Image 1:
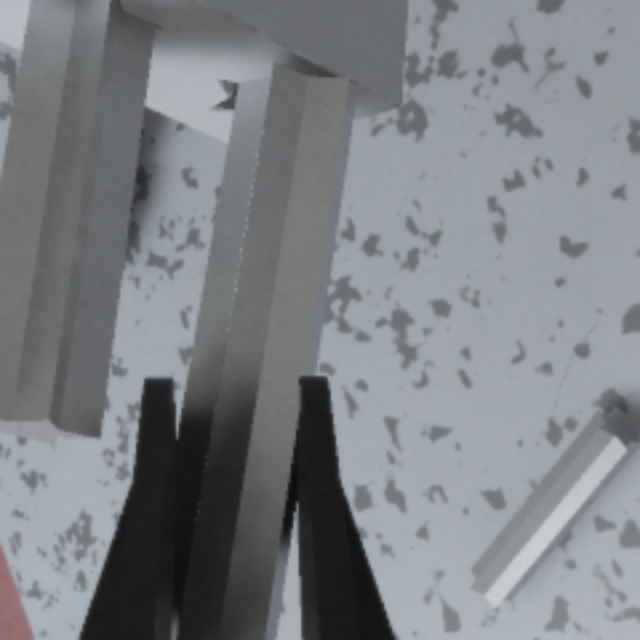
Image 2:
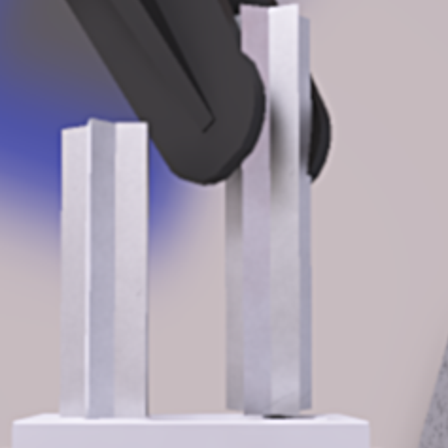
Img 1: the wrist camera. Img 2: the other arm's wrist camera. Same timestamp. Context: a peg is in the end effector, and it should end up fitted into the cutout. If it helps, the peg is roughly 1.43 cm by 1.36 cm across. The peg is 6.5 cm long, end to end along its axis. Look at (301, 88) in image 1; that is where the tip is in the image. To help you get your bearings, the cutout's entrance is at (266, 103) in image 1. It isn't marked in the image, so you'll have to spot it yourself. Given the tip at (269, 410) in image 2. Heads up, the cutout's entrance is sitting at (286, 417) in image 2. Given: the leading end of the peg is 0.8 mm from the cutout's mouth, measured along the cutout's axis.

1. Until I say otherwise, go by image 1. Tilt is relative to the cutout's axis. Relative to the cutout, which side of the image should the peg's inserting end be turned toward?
Left
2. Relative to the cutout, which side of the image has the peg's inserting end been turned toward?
Right
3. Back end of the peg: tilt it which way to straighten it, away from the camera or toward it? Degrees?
Toward the camera, 3°
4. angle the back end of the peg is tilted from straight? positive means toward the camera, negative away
-3°
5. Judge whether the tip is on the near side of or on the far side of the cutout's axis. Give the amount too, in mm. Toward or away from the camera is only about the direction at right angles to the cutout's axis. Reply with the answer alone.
Near side, 7 mm
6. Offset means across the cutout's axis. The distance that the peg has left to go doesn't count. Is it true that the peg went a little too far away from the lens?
No
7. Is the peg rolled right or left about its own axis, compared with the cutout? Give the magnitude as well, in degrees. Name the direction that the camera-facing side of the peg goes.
Right, 20°
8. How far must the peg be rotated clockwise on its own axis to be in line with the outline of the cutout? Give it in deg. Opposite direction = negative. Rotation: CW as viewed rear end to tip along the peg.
-20
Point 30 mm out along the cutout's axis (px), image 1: (242, 340)
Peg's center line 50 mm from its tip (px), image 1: (232, 517)
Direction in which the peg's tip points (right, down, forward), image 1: [0.16, -0.95, 0.28]
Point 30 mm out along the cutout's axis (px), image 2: (284, 228)
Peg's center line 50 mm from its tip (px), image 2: (268, 107)
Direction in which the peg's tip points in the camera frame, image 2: [0.01, 1.00, 0.01]
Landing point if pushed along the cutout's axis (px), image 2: (269, 415)
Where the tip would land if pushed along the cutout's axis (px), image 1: (302, 82)
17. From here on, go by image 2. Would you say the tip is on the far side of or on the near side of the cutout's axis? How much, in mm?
Far side, 8 mm
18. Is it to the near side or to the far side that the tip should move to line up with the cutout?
Near side
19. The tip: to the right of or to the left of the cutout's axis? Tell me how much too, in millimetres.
Left, 3 mm
